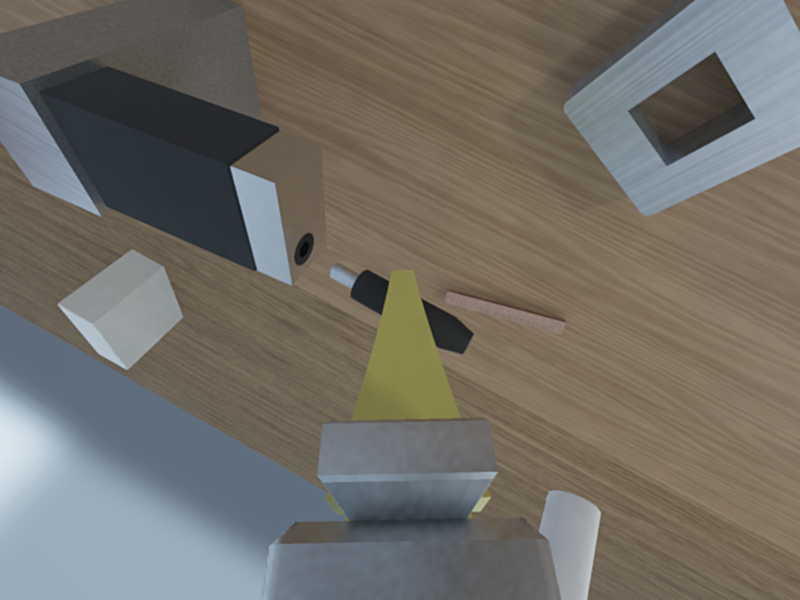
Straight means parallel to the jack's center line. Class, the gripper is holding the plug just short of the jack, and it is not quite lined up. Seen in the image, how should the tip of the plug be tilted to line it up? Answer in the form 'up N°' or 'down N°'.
down 5.7°

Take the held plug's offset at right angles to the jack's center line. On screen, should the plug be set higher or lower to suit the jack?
higher

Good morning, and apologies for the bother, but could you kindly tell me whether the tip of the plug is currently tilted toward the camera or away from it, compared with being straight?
Away

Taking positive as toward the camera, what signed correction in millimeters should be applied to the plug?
+5 mm
